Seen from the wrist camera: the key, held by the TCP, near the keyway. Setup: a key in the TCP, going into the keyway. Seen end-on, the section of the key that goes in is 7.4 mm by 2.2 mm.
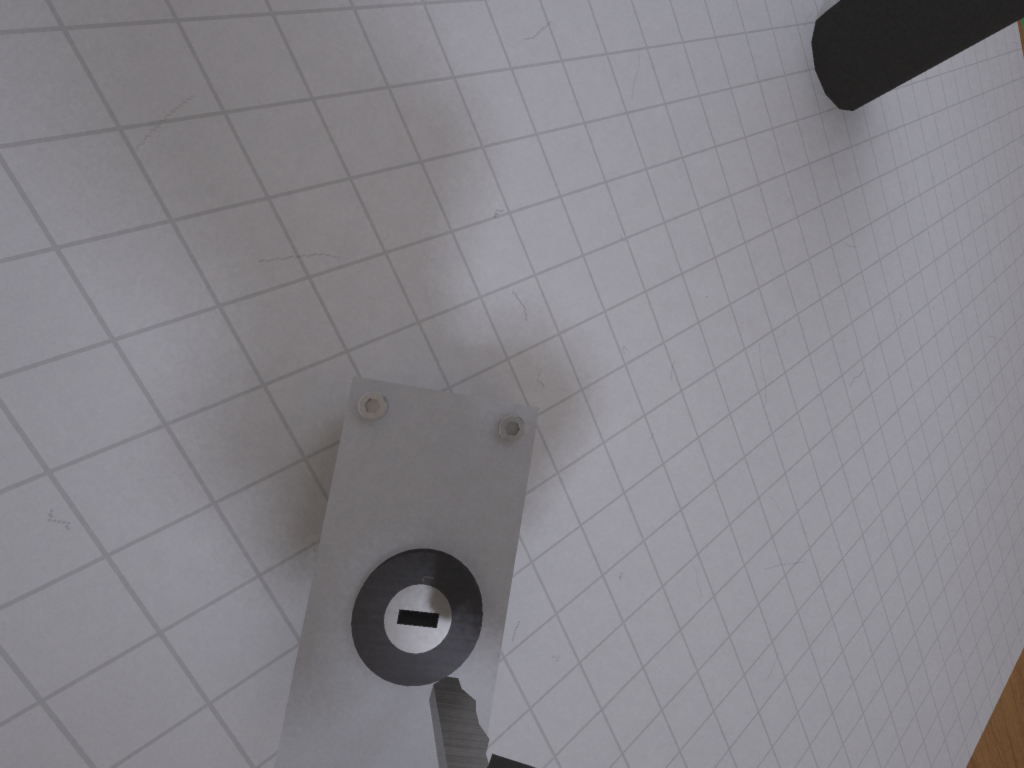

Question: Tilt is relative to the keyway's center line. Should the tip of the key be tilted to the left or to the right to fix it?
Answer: The tip should be tilted to the right.
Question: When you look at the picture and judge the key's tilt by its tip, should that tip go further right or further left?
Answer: The tip should go further right.
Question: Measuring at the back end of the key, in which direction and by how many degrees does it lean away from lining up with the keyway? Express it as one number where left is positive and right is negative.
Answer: -10°
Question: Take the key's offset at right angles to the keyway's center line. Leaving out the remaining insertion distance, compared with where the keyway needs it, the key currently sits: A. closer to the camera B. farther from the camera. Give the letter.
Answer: B
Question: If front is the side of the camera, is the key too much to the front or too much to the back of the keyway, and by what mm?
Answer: Too much to the back, 4.2 mm.
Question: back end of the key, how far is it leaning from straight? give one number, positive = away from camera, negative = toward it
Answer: -8°
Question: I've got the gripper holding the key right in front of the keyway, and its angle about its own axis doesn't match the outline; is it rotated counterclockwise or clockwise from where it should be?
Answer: It's rotated 8° clockwise from where it should be.
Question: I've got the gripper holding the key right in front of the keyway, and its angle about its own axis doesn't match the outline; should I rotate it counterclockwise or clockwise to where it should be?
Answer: Rotate it 8° counterclockwise.
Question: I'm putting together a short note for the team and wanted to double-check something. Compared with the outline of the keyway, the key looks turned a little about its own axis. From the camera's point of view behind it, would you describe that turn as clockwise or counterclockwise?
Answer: Clockwise
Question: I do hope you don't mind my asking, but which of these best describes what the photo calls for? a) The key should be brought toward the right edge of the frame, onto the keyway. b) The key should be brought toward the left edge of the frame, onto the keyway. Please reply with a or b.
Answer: b
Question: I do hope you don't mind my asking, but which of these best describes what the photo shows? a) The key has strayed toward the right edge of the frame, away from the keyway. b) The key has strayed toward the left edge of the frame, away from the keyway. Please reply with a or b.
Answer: a
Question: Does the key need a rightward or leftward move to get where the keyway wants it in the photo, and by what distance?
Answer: Leftward, 7.7 mm
